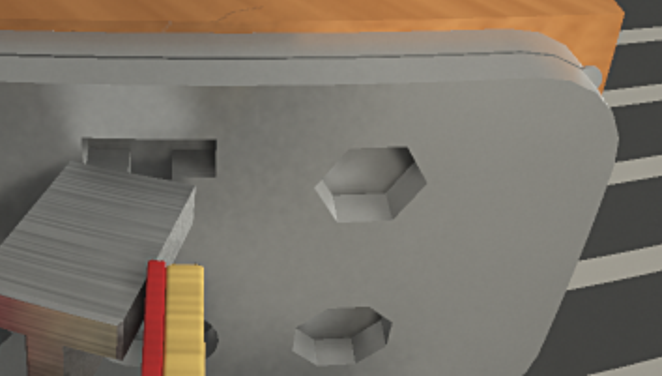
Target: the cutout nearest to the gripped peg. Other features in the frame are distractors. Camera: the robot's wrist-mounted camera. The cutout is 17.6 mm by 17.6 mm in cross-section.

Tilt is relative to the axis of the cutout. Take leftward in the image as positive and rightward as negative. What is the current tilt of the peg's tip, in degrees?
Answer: -15.9°
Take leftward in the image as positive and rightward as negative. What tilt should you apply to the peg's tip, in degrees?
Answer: 15.9°
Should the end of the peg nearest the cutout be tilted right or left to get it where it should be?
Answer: left
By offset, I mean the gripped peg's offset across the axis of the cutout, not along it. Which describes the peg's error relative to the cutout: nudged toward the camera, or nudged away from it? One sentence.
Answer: It's nudged away from the camera.
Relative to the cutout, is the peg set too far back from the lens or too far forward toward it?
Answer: Too far back from the lens, 2.6 mm.
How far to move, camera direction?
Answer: 2.6 mm toward the camera.
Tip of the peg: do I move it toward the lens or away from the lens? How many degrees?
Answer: Toward the lens, 9.8°
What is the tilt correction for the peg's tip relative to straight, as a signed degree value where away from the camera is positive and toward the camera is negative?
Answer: -9.8°
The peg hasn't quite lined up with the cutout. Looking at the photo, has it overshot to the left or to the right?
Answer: It has overshot to the left.
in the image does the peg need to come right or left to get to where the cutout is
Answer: right
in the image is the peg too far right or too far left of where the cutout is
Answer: too far left
